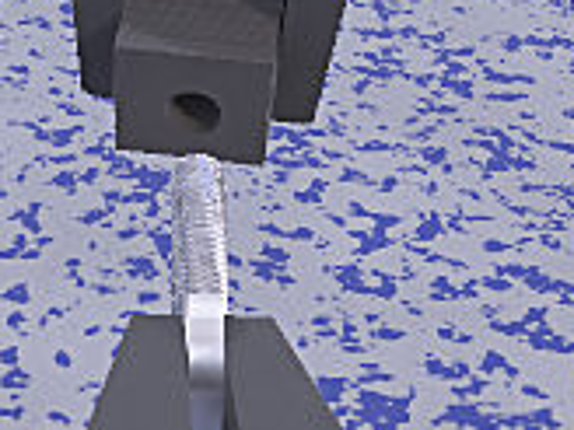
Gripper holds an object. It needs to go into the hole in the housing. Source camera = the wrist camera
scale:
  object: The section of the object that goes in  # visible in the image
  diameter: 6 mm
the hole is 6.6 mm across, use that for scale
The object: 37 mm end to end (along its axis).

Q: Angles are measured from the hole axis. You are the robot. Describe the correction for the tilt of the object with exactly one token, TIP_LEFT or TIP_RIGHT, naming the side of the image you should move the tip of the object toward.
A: TIP_RIGHT

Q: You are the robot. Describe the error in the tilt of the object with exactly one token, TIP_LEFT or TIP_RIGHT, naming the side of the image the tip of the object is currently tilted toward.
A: TIP_LEFT

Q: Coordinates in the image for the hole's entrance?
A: (193, 113)

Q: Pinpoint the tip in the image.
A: (198, 172)

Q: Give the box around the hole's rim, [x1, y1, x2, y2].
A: [165, 92, 220, 134]

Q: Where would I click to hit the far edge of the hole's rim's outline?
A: (189, 133)

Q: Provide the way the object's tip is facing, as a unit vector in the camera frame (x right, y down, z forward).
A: [0.02, -0.72, 0.69]

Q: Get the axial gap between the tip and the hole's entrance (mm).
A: 9.8 mm

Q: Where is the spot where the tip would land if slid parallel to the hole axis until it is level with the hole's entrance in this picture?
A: (210, 115)

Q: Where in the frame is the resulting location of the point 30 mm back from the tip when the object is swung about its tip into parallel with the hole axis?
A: (155, 379)
